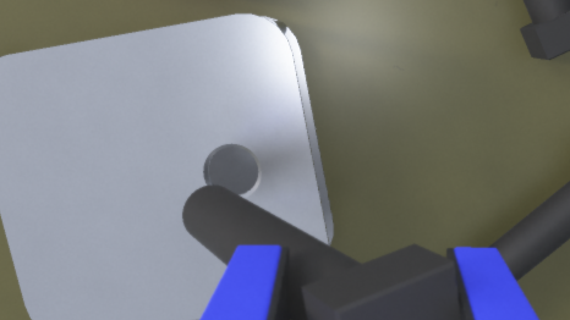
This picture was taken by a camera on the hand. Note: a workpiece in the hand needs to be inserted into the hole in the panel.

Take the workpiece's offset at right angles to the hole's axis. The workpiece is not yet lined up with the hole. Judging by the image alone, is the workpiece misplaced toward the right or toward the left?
Toward the left
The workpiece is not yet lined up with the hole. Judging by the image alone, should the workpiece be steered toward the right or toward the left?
Toward the right
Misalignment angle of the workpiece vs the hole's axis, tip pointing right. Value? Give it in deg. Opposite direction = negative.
-28.7
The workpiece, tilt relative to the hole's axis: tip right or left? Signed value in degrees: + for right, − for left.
-28.7
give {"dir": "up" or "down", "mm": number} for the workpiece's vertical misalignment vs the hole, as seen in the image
{"dir": "down", "mm": 5}
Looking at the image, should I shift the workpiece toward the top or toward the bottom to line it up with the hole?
Shift it toward the top of the image.
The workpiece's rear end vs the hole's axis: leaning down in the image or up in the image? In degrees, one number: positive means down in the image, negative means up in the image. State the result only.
-1.0
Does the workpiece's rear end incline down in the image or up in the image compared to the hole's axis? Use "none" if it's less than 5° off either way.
none
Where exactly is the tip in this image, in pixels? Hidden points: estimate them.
(208, 211)
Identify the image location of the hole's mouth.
(232, 172)
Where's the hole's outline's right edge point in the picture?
(257, 172)
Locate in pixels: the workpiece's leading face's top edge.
(207, 191)
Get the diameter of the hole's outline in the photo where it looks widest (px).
51
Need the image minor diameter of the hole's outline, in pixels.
49
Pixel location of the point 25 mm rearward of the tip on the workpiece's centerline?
(241, 234)
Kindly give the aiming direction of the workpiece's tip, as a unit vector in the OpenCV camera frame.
[-0.50, -0.12, 0.86]
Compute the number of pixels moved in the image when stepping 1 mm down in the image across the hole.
3.3
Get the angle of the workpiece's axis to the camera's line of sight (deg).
21.4
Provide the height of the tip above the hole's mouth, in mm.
26
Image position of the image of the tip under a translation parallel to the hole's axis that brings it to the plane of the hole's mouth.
(226, 188)
